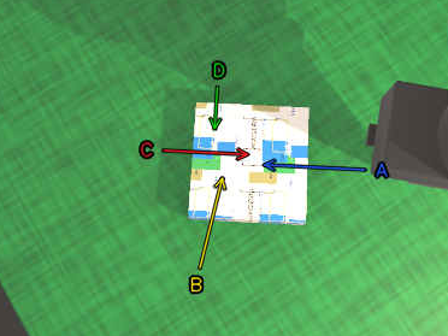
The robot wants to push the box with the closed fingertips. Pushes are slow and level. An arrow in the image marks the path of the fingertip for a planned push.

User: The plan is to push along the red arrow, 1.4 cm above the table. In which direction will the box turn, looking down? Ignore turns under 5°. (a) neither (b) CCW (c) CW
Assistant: c
